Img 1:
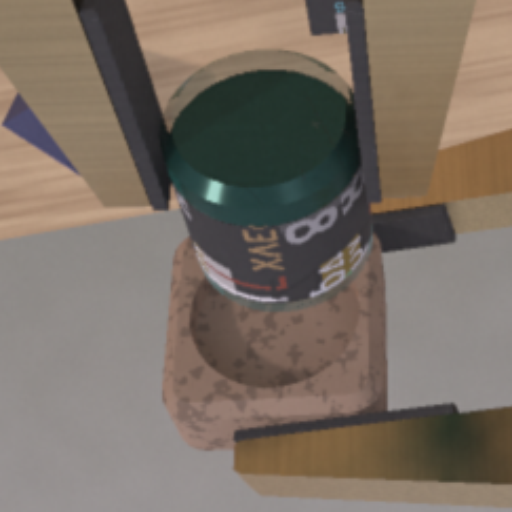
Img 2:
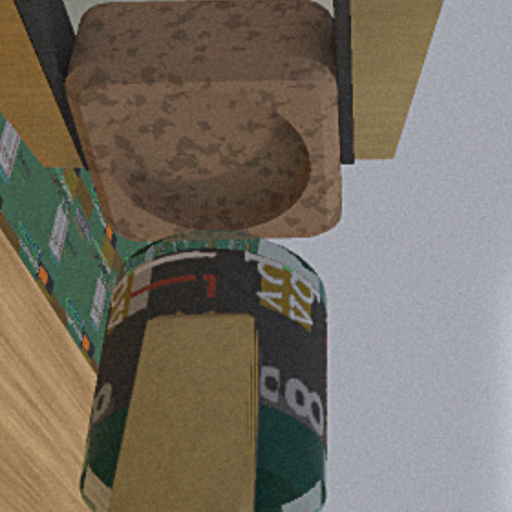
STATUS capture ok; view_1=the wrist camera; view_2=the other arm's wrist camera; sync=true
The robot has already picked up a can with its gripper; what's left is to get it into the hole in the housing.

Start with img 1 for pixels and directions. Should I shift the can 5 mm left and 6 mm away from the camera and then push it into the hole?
Yes. It's already straight, so go ahead.
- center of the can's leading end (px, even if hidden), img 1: (286, 242)
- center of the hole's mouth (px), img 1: (274, 311)
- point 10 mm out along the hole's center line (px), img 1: (266, 283)
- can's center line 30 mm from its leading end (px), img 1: (261, 126)
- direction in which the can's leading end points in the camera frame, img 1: [-0.01, 0.51, 0.86]
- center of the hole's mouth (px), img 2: (210, 165)
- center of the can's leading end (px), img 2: (221, 290)
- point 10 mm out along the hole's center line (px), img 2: (206, 213)
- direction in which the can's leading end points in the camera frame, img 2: [-0.02, -0.76, 0.65]
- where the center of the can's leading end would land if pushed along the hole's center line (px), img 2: (233, 135)
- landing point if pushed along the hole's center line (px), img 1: (309, 329)
